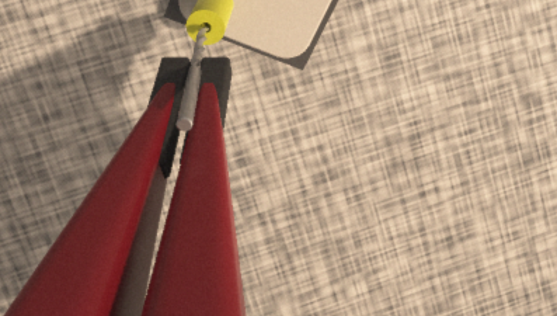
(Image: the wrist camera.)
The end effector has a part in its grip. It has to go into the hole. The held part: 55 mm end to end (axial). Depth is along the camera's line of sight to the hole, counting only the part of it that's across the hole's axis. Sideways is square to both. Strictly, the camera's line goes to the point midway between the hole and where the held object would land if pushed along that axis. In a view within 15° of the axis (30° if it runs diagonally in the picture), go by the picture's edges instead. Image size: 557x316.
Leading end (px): (203, 28)
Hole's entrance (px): (205, 27)
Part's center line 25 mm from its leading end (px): (196, 62)
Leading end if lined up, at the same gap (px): (204, 30)
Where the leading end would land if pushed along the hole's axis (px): (204, 26)

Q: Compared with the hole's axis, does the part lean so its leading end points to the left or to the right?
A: Left

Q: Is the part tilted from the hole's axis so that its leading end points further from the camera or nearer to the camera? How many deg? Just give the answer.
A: 9° further

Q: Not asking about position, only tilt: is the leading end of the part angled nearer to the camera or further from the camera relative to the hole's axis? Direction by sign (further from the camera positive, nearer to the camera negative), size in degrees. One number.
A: 9
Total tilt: 10°
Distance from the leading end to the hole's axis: 0.5 mm
